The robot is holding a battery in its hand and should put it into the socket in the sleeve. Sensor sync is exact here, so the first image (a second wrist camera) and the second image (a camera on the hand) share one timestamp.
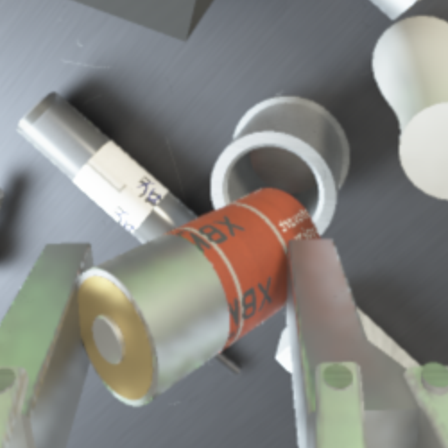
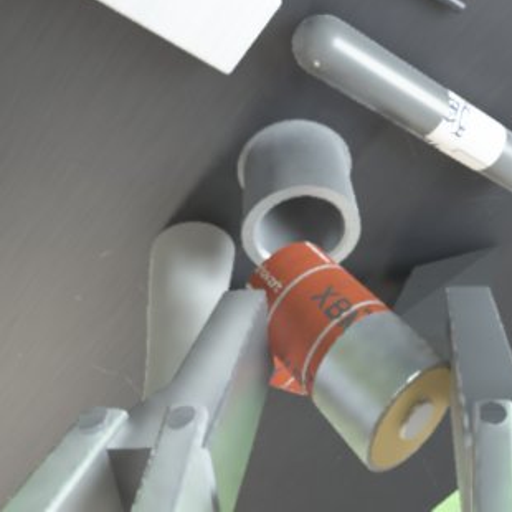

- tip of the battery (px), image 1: (280, 239)
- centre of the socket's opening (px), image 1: (272, 192)
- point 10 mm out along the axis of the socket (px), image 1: (265, 207)
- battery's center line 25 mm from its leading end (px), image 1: (207, 281)
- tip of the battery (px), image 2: (285, 285)
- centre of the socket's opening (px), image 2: (302, 233)
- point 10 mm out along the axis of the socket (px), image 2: (305, 256)
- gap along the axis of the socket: 22 mm
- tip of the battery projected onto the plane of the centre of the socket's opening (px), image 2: (281, 229)
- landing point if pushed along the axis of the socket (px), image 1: (293, 203)
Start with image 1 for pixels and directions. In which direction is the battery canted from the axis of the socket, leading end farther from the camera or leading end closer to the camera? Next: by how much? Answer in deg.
12° closer
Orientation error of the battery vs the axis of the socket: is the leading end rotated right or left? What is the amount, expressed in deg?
27° right
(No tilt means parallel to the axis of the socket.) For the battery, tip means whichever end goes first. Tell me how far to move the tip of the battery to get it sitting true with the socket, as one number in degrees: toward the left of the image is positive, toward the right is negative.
27°
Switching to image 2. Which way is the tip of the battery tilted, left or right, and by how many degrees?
Left, 30 degrees
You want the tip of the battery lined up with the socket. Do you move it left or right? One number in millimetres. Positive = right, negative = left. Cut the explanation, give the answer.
6
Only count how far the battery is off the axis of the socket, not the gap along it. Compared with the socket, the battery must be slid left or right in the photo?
Right
